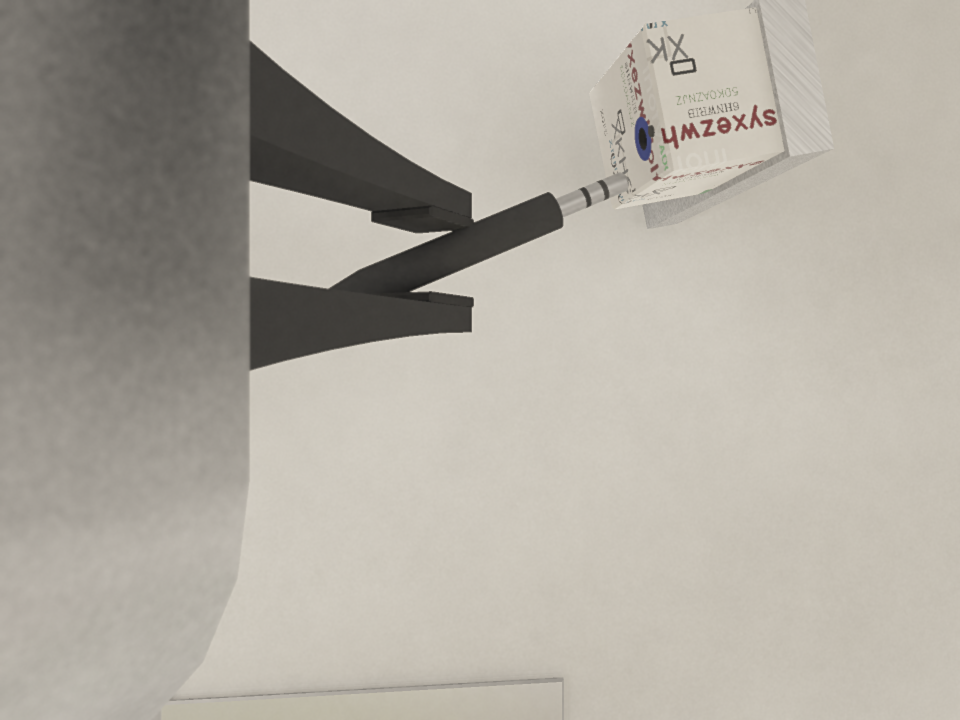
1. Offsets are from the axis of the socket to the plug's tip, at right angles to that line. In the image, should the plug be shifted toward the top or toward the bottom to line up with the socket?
Toward the top
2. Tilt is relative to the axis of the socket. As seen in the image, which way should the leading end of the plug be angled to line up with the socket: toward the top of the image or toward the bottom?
bottom
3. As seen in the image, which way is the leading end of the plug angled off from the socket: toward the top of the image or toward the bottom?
top
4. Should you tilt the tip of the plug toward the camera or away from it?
toward
